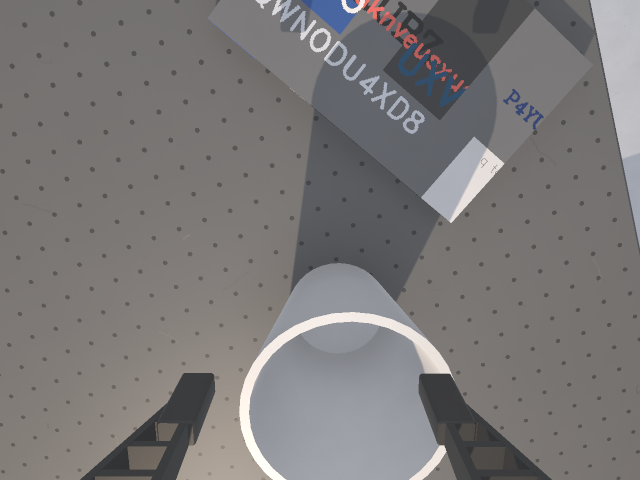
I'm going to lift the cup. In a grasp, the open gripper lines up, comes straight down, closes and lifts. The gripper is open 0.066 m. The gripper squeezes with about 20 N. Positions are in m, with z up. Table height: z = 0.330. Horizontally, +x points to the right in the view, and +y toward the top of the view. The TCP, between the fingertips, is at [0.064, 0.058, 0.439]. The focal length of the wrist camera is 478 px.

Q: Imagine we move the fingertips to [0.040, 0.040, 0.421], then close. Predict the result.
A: It's held firmly, and lifts cleanly.

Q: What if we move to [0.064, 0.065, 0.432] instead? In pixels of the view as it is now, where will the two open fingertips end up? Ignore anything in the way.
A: [218, 353] and [415, 353]

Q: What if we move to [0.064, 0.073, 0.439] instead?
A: [212, 338] and [420, 339]

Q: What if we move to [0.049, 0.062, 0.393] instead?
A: [201, 315] and [360, 315]

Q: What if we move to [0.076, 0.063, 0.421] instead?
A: [259, 344] and [444, 345]
